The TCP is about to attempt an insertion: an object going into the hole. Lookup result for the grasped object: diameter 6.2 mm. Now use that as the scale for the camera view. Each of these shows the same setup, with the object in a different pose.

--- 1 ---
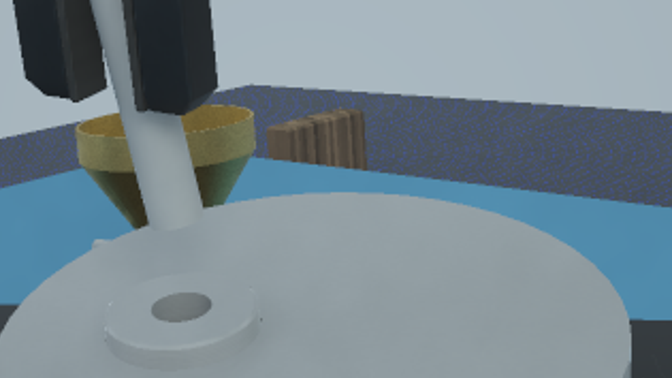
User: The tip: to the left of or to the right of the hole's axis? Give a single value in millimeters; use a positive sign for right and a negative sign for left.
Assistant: 0.7

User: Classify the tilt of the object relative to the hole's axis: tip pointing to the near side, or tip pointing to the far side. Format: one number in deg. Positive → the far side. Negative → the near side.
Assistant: -6

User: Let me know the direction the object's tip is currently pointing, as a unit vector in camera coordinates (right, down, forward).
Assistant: [0.21, 0.93, 0.30]

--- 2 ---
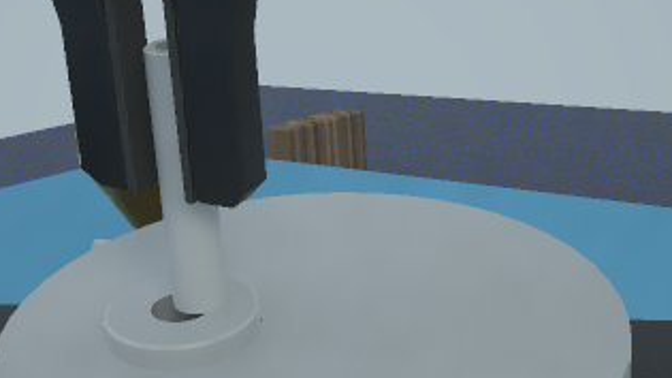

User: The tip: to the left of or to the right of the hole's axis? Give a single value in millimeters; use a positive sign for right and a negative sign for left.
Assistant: 2.2

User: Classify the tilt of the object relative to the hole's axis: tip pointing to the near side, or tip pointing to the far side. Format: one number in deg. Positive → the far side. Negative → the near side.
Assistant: 0

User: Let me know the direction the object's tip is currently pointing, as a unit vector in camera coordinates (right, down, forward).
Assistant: [0.07, 0.92, 0.38]

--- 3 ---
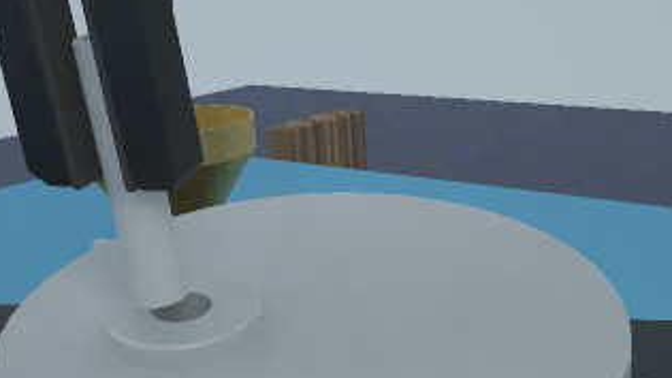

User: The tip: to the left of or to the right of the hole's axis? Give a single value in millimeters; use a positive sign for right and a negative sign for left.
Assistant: -2.1

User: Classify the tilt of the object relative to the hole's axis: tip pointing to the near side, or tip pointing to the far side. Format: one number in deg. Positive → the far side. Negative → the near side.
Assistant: -4

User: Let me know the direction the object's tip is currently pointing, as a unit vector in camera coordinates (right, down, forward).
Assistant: [0.17, 0.93, 0.32]

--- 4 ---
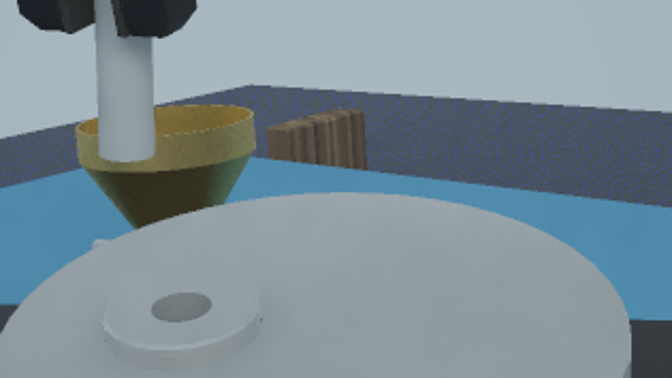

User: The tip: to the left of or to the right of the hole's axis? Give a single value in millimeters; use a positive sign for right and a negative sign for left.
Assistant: -3.9

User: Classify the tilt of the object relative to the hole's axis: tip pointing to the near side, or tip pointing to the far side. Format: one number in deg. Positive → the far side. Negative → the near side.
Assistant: -3

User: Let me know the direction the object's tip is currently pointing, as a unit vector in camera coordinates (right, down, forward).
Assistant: [-0.02, 0.95, 0.31]

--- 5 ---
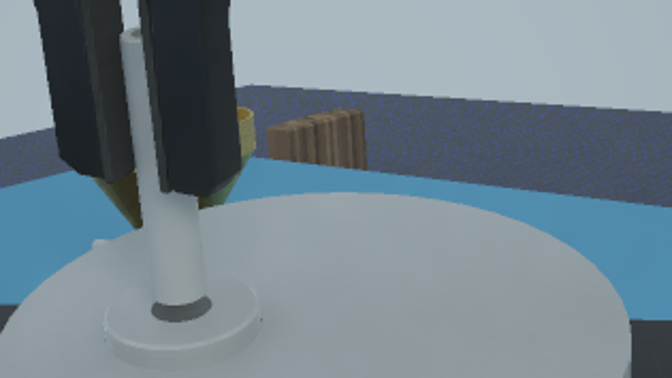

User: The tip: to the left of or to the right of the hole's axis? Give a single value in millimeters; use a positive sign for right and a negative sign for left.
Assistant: 0.0

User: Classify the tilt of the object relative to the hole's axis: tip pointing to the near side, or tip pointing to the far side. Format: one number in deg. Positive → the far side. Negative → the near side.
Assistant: 0

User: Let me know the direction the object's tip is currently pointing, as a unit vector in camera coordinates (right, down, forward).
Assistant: [0.07, 0.92, 0.38]
